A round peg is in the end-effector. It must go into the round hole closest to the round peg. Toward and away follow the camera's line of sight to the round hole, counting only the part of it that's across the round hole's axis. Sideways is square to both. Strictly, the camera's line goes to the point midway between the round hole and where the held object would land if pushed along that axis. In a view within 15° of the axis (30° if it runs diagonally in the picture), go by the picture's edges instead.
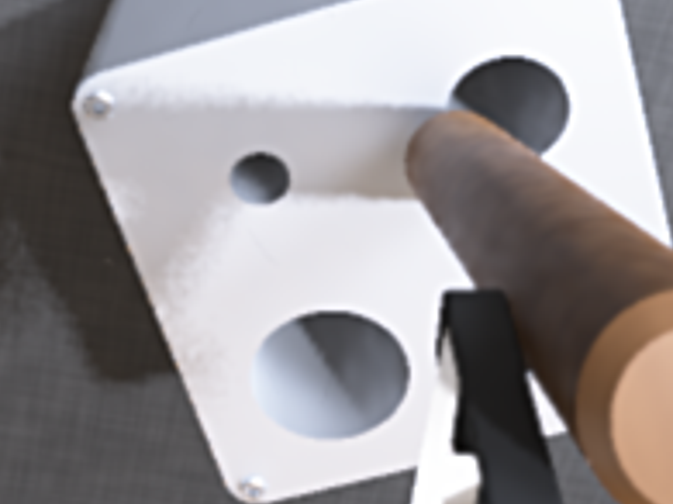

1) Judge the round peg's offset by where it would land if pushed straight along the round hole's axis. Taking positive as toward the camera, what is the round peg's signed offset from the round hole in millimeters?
-2 mm

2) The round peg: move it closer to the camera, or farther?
Closer

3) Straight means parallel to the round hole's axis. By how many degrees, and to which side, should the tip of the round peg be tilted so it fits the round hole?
8° to the right

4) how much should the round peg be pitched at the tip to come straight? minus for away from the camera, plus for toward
+19°

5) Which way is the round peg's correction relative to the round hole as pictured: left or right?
Right

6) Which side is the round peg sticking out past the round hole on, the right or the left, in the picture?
left

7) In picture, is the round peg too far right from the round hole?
No
